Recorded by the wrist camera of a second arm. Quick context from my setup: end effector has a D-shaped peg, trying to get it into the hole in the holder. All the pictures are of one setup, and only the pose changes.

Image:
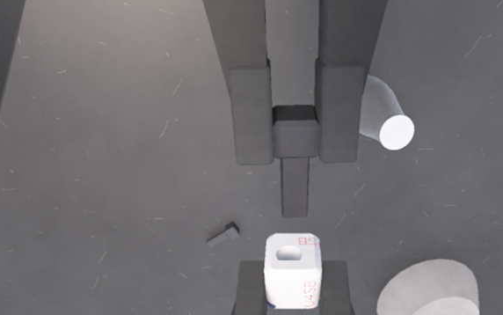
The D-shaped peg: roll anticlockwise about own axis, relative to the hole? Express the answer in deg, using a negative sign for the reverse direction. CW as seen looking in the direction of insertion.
3
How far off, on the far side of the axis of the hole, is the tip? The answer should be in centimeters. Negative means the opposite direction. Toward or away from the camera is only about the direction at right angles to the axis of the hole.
0.0
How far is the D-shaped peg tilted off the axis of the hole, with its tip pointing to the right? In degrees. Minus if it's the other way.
0
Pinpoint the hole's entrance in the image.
(289, 254)

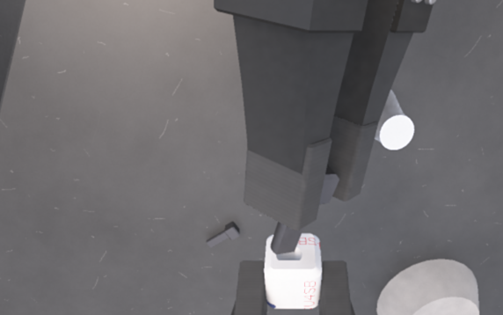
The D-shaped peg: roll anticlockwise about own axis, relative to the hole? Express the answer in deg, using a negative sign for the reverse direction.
27
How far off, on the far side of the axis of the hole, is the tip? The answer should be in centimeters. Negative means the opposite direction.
-0.3
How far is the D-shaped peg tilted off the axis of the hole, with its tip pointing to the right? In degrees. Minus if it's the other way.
-16
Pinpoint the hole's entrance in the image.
(289, 254)

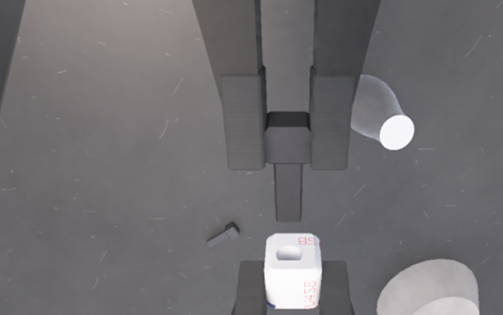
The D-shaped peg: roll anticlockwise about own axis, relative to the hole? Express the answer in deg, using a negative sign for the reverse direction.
0
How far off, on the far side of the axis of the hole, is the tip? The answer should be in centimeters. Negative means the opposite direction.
0.0
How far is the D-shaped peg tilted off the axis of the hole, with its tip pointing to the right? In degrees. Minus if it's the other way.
0
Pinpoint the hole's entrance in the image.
(289, 254)

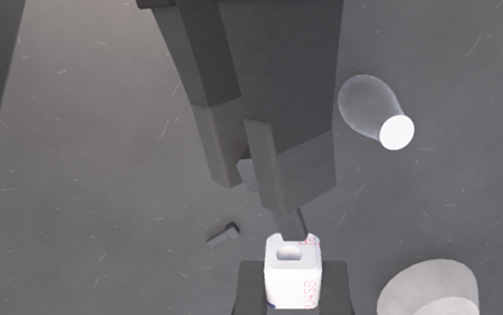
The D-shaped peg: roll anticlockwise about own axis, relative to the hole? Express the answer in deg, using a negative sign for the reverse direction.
-17
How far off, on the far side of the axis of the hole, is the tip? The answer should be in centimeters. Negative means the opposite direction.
-0.4
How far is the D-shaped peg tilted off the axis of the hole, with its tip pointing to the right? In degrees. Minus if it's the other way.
16
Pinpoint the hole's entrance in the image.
(289, 254)

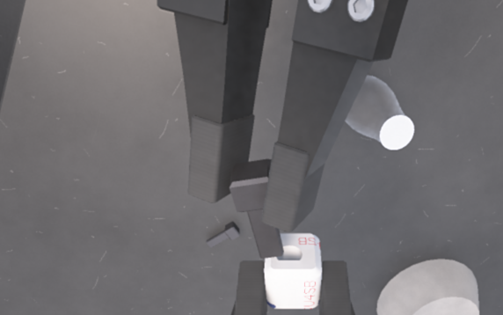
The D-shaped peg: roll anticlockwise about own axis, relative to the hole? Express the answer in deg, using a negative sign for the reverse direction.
3
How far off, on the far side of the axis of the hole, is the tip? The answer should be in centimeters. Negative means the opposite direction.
-0.2
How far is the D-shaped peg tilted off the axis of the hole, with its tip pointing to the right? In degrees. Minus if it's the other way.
8
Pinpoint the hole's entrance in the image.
(289, 254)

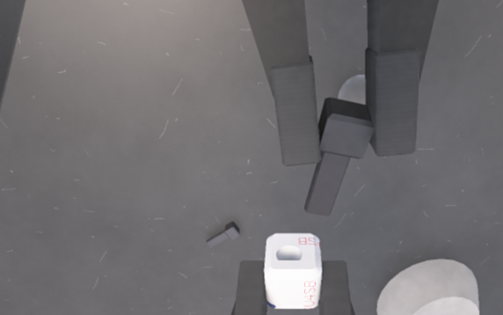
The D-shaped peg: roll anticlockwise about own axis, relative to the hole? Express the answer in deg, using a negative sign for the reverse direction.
0
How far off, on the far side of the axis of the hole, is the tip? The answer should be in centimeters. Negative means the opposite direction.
-0.2
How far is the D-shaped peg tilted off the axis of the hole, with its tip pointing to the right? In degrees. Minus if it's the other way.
-12
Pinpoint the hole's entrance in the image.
(289, 254)

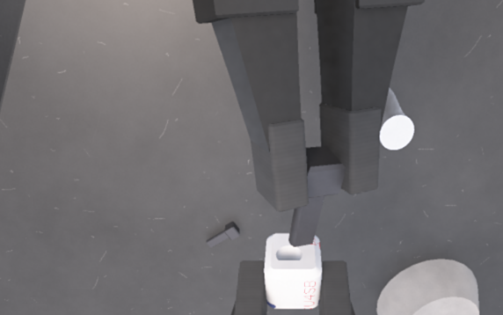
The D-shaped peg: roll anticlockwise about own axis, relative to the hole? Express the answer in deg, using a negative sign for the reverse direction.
23
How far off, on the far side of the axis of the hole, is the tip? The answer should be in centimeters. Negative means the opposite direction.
0.0
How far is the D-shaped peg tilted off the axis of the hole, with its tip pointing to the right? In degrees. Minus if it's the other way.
-8
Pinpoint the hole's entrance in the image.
(289, 254)

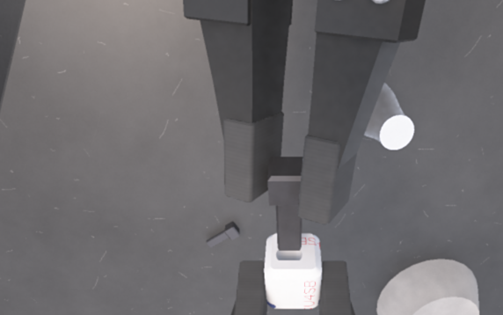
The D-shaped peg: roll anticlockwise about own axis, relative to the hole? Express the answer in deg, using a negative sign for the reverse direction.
1
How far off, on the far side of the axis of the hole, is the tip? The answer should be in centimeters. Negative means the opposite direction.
0.1
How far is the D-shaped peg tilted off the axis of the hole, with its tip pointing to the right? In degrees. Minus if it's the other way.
0
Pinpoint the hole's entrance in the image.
(289, 254)
